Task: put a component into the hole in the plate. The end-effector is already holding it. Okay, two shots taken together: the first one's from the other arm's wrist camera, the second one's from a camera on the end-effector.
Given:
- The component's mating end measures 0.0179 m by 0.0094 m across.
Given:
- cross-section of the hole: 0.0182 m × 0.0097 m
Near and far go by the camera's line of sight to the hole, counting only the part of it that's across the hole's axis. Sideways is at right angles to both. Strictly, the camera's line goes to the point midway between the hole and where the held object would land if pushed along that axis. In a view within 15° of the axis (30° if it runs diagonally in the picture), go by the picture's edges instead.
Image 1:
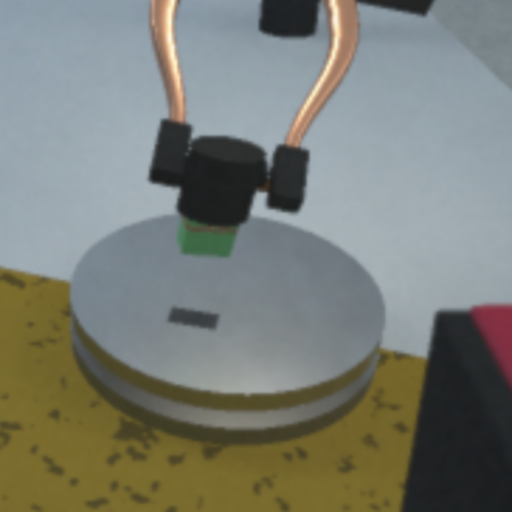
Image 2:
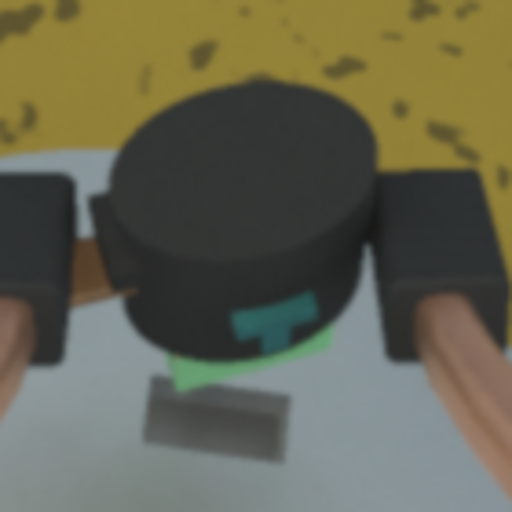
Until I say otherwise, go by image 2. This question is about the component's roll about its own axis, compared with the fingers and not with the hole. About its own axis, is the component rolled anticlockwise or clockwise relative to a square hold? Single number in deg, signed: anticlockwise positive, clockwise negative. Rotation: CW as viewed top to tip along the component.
17
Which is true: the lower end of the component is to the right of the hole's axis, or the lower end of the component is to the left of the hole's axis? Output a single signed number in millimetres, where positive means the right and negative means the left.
-1.2
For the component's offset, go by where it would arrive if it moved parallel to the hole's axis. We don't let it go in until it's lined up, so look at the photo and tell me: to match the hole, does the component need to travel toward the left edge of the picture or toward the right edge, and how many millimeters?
Toward the right edge, 1.2 mm
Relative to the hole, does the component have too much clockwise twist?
No.
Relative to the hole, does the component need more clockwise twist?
Yes.
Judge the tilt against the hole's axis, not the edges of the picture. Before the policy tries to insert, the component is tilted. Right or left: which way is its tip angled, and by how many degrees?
Right, 9 degrees
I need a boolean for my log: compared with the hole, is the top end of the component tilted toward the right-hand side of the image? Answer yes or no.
no
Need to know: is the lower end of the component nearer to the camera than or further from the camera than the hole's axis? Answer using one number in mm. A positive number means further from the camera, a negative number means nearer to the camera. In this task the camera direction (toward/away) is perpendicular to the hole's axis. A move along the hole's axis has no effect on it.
-1.3
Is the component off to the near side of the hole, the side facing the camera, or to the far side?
near
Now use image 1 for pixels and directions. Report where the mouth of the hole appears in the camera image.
[193, 318]
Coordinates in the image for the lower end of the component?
[202, 248]
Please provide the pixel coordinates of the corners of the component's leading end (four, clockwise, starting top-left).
[177, 240], [222, 242], [228, 257], [182, 254]
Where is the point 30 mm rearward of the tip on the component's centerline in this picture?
[222, 174]
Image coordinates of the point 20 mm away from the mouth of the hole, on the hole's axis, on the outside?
[196, 272]
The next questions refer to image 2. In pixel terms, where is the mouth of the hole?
[217, 419]
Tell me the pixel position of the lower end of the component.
[242, 336]
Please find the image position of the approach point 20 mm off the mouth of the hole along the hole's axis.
[242, 362]
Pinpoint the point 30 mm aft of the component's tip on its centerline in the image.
[243, 215]
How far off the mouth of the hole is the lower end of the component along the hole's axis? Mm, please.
29.7 mm
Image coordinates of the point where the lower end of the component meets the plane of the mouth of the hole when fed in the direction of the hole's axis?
[204, 424]
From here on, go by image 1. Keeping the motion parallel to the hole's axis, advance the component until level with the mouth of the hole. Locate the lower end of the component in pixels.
[197, 317]
